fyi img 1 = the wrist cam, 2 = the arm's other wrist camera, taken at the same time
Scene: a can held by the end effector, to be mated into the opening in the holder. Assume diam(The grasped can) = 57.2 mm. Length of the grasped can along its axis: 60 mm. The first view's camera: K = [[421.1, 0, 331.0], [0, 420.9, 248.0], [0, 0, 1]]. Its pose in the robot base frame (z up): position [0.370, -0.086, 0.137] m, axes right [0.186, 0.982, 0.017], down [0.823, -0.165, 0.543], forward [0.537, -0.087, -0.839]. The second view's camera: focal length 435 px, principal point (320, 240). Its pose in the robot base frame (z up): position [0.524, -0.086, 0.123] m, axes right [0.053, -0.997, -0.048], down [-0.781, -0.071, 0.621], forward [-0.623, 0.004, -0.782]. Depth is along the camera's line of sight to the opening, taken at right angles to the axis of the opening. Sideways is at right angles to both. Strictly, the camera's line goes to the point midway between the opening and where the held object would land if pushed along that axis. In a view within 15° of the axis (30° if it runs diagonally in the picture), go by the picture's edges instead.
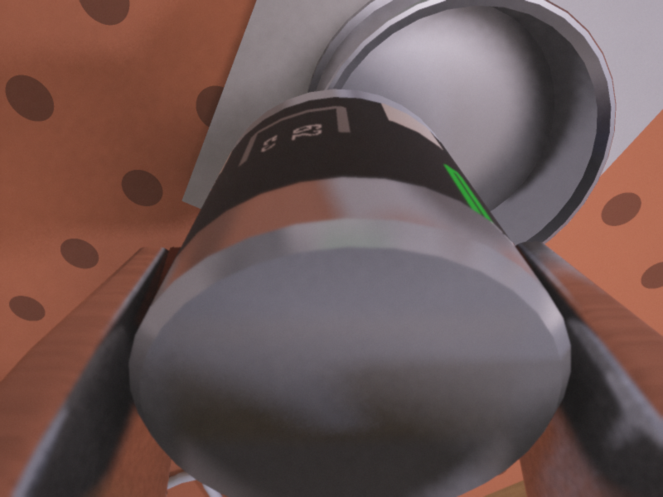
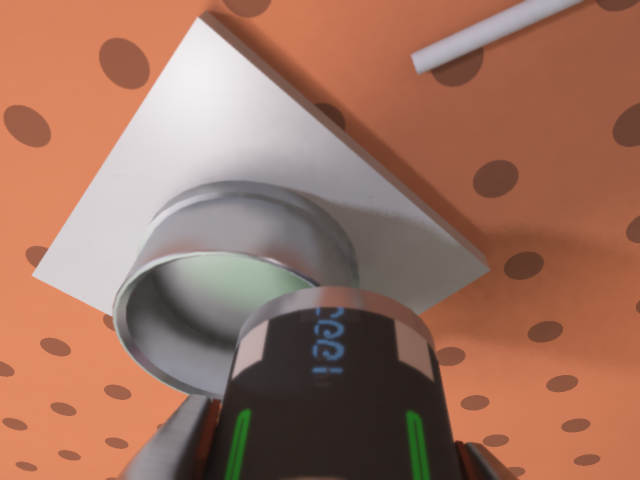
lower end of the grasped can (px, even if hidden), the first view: (337, 206)
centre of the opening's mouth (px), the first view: (458, 164)
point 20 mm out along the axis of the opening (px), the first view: (484, 200)
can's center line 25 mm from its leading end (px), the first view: (341, 264)
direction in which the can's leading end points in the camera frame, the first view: [-0.02, -0.54, 0.84]
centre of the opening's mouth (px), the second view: (234, 342)
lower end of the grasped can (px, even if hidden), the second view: (335, 351)
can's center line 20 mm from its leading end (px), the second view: (333, 414)
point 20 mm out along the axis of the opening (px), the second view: (219, 402)
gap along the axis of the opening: 3 mm
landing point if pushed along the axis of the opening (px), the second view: (335, 341)
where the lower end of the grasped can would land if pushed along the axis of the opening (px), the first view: (337, 200)

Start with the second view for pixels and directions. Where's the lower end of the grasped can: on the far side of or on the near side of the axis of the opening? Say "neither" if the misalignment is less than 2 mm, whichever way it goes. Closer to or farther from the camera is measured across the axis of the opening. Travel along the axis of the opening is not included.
near side

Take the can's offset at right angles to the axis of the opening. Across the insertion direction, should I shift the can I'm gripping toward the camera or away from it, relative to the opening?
I should shift it away from the camera.

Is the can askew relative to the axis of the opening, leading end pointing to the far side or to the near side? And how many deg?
0 degrees
